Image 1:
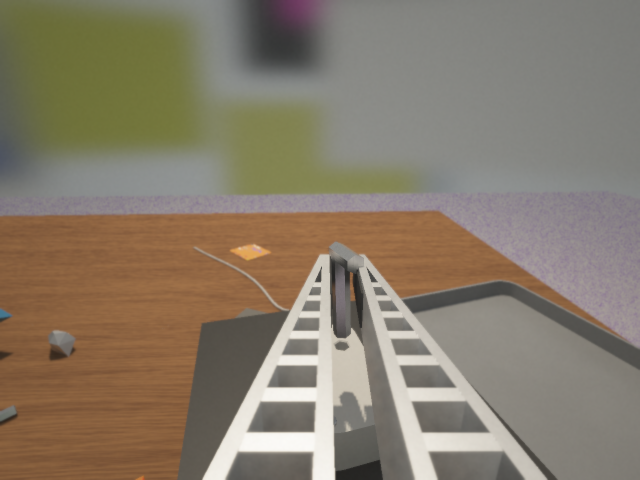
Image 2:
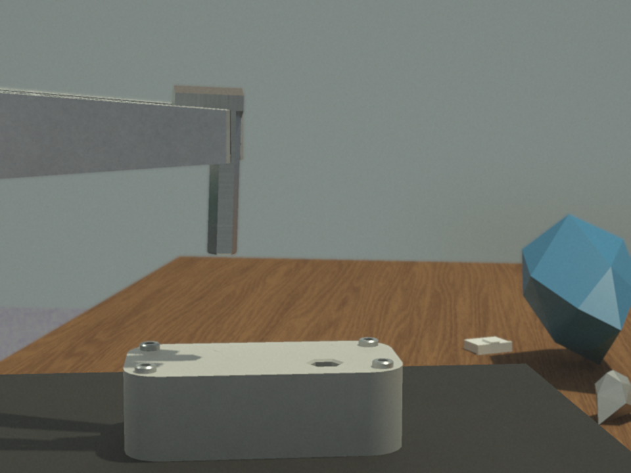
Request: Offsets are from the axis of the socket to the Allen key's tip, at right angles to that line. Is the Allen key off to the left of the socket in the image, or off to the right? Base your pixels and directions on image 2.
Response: It's off to the left.
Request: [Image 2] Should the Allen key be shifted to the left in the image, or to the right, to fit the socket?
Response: It should be shifted to the right.
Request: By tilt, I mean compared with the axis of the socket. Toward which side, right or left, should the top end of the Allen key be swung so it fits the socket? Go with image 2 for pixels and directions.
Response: left
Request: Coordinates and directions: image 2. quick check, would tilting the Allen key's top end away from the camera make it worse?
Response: yes
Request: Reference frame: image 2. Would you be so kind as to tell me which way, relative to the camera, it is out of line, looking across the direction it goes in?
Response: Away from the camera
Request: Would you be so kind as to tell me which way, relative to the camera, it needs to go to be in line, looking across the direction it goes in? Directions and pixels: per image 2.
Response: Toward the camera
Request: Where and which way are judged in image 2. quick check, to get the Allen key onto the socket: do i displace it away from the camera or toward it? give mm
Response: toward the camera, 6.8 mm
